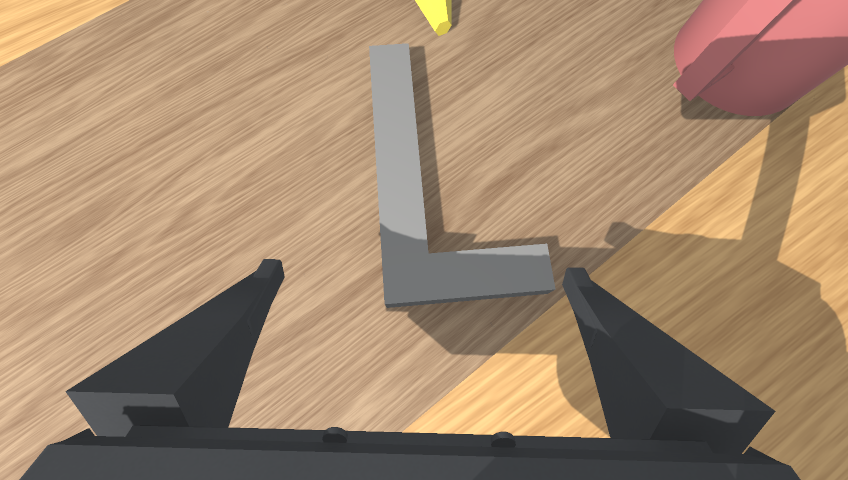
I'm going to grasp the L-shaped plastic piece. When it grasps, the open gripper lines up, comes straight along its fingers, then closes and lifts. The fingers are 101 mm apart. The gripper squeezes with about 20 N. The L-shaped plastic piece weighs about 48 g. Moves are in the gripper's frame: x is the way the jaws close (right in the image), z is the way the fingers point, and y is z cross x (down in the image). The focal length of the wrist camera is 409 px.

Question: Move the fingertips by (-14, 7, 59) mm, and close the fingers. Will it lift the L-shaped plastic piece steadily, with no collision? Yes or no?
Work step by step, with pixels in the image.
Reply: Open fingertips: (294, 206) and (500, 212)
Their height above the table: 9 mm
Way in: clear.
The fingers overlap it by 8 mm from their tips.
Width at the pads: 22 mm
Once gripped, the pads press on it about 5° from head-on.
Weight: about 48 g
Center of mass: (422, 194)
The pads can hold that.
Answer: Yes

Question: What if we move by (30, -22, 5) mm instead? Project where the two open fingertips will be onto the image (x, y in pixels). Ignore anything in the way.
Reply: (365, 210) and (659, 218)

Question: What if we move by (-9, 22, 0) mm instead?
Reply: (269, 312) and (529, 319)
